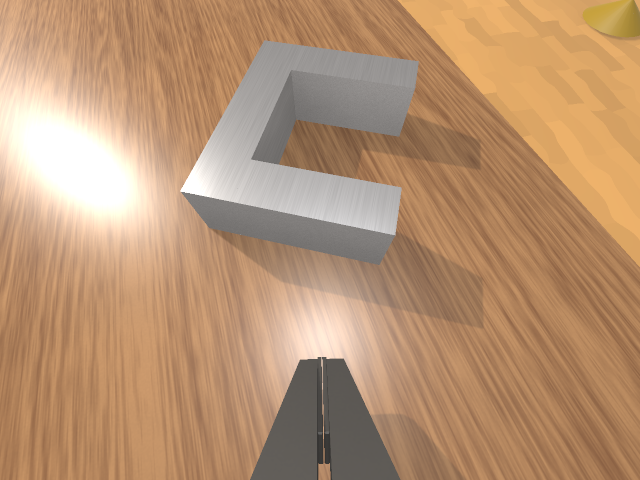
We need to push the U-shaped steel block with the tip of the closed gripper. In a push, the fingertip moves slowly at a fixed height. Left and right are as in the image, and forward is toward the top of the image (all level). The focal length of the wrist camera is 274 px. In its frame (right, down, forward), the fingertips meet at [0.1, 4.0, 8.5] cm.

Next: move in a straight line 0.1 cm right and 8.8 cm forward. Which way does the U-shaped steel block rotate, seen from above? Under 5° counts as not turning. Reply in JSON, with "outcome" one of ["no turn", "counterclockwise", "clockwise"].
{"outcome": "counterclockwise"}

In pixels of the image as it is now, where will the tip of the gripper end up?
[323, 153]

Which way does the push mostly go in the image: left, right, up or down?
up
